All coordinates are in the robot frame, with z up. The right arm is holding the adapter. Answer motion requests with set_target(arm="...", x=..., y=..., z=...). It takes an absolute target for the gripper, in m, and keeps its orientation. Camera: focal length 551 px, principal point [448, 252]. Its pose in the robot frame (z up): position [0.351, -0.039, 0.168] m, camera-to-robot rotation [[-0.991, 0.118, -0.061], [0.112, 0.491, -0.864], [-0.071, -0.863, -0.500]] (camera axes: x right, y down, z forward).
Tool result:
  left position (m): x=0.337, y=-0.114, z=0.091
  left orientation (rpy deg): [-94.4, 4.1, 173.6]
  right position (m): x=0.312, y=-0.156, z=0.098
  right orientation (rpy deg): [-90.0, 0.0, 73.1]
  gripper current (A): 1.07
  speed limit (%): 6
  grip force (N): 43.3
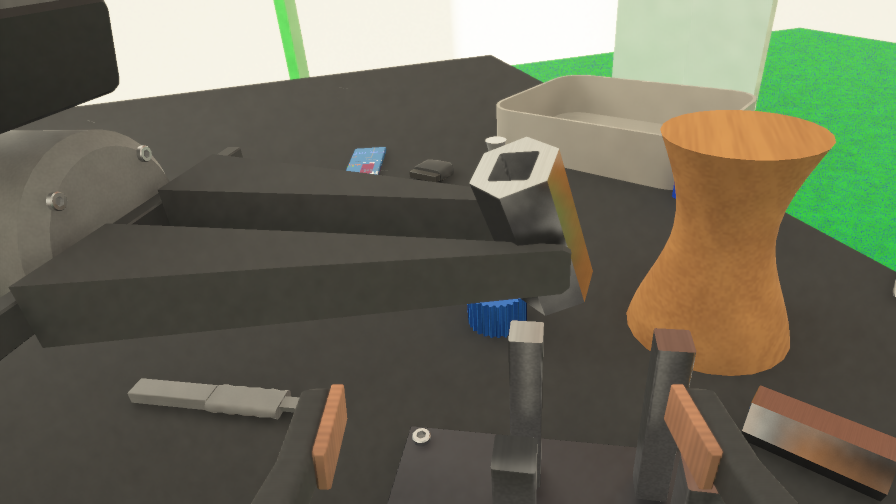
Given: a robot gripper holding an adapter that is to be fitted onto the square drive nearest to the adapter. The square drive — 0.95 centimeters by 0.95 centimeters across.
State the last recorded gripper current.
1.07 A
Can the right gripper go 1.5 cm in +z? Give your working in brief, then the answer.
Now at x=0.312, y=-0.156, z=0.098
Move by x=0.000, y=0.000, z=0.015
x: 0.312 + 0.000 = 0.312
y: -0.156 + 0.000 = -0.156
z: 0.098 + 0.015 = 0.113
Answer: set_target(arm="right", x=0.312, y=-0.156, z=0.113)
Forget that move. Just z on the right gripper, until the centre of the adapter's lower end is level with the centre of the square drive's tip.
set_target(arm="right", x=0.312, y=-0.156, z=0.084)
